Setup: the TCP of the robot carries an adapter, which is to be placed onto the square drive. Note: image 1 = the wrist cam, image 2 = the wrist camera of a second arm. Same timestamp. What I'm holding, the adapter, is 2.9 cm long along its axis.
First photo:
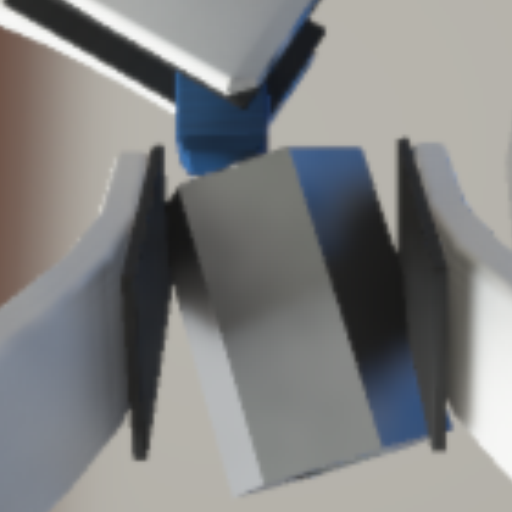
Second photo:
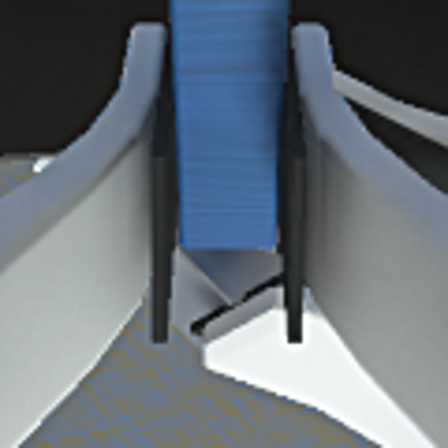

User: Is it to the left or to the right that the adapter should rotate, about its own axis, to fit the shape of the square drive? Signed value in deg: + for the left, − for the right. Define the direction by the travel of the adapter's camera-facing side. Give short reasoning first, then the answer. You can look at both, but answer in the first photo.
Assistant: Across its leading end, its midline runs from (160, 215) to (354, 147)
Matched to the square drive, that would run from (155, 210) to (356, 153)
So it's rolled about 13° to the left
=> -13
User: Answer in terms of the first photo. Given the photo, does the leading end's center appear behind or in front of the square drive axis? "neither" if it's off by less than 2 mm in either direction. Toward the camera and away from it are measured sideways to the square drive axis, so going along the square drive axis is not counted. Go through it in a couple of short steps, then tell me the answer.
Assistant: The first photo: leading end at (256, 181), square drive at (223, 163)
The second photo: leading end at (257, 201), square drive at (228, 213)
Let g be the gap along the axis, d the offset away from the first photo's camera, and s the offset to the right in the first photo
s ≈ 3.3 mm
In the first photo it looks 1.9 mm out along the axis: 0.94 g + 0.35 d = 1.9
In the second photo it looks 3.1 mm across the axis (right is positive): -1.0 d - 0.03 s = 3.1
Solving: g = 3.2 mm, d = -3.2 mm
=> In front
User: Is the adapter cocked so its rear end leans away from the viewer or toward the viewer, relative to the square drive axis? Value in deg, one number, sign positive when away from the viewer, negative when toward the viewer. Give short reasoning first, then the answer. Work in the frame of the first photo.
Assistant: If it were straight, the adapter would be seen about 71° from end-on
It's seen about 76° from end-on
Its rear end leans 76 - 71 = 5° away from the viewer, so its leading end points toward the viewer
=> 5
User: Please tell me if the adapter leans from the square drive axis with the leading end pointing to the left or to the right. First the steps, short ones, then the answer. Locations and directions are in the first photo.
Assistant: Leading end at (256, 181)
20 mm back along its center line: (314, 372)
If it were straight, that would be at (260, 377)
The difference has a component of 53.7 px to the right
At about 10.3 px/mm, that's 53.7 / 10.3 = 5.2 mm
Its rear end leans asin(5.2 / 20) = 15° that way, so its leading end points to the left
=> Left
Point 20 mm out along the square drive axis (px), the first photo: (226, 352)
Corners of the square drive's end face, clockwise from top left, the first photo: (183, 151), (260, 148), (262, 174), (188, 176)
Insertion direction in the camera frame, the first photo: [-0.02, -0.93, 0.36]
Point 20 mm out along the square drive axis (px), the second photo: (227, 305)
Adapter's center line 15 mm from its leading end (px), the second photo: (242, 237)
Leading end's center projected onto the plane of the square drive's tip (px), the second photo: (257, 184)
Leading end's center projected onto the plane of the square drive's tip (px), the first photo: (255, 151)
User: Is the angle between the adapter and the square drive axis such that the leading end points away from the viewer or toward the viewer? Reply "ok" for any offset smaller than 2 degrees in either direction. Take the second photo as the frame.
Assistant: Toward
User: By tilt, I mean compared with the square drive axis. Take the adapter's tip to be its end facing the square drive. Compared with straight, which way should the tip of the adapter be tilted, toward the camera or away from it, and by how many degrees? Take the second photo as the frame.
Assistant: Away from the camera, 15°
